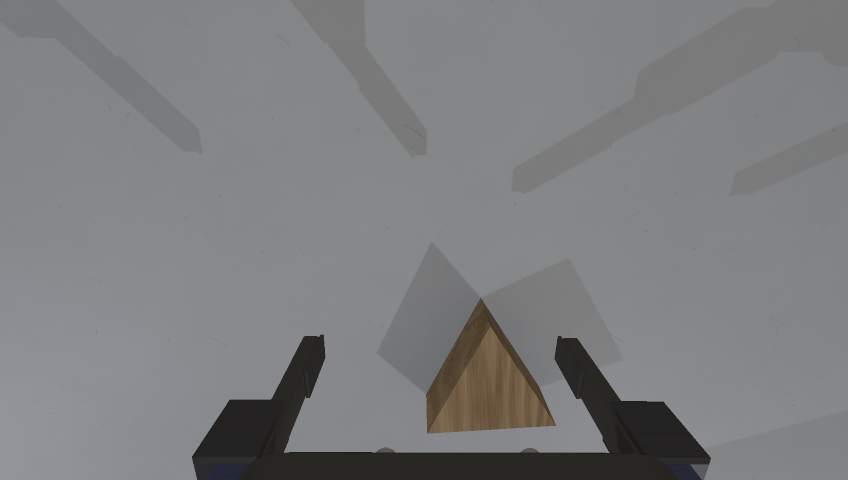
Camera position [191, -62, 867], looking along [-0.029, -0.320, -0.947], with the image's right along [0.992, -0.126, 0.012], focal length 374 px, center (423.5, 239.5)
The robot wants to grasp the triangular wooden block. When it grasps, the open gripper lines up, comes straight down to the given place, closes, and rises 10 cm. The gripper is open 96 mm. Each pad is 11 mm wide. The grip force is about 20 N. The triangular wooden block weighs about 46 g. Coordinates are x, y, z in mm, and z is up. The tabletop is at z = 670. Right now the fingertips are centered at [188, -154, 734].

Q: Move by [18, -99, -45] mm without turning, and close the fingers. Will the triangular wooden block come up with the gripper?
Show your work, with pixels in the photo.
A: Open fingertips: [405, 436] and [561, 437]
Their height above the table: 19 mm
Way in: clear.
Between the pads: nothing. They close 10 mm to the side of it.
Answer: No.

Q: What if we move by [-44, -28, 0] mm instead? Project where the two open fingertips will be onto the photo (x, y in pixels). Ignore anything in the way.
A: [240, 411] and [457, 412]

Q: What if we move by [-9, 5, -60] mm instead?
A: [332, 276] and [503, 278]
